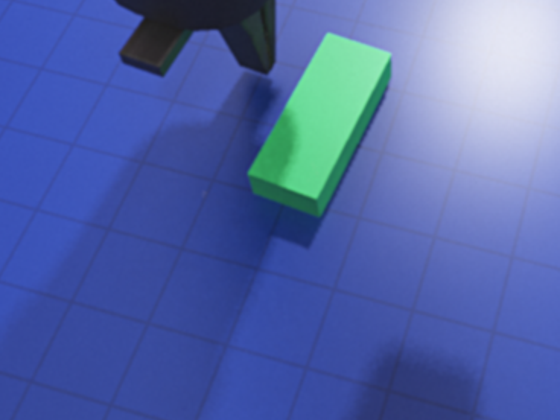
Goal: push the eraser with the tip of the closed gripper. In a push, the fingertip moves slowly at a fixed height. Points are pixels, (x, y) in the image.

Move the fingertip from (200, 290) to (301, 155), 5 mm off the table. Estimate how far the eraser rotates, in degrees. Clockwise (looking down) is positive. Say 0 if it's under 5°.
0
